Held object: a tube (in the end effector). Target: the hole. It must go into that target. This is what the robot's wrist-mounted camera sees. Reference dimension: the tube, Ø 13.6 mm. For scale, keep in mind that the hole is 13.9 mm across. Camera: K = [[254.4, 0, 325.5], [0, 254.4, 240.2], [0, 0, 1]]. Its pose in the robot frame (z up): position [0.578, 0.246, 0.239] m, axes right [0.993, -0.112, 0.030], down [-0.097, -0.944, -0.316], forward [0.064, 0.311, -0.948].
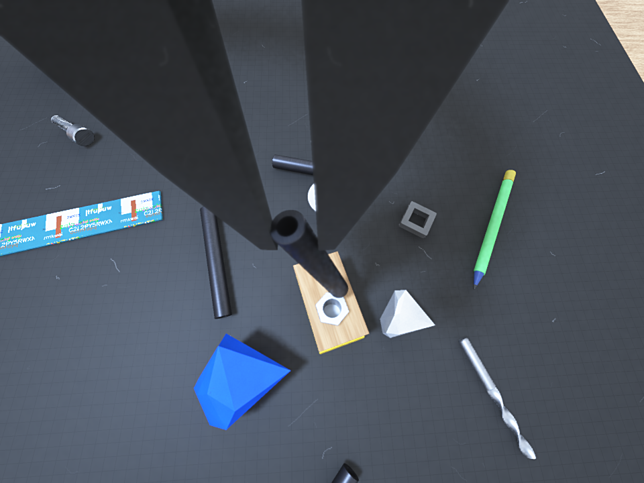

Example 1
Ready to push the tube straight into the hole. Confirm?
No. Swing the tube's rear end 13° right, pivoting on its leading end. Move the tube 5 mm left and 12 mm down in the image. Then guide it straight in.

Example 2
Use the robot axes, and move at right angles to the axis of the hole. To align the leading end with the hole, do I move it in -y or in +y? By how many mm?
12 mm -y

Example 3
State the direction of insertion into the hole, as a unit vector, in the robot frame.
[0.02, -0.09, -1.00]

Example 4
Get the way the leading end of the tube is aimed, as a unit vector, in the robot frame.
[0.24, -0.11, -0.96]

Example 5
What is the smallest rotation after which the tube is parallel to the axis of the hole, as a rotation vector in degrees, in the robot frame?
[1, 13, -1]

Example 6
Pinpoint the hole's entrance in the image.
(332, 308)

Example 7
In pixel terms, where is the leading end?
(338, 288)

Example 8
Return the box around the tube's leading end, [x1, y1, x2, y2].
[329, 279, 348, 298]

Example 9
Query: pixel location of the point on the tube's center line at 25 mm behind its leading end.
(331, 279)

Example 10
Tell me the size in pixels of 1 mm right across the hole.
1.4

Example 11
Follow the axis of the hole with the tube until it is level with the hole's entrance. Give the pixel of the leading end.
(338, 291)

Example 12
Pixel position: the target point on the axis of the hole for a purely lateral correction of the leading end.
(332, 306)

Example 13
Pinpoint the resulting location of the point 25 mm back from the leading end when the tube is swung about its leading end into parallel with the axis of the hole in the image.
(340, 279)
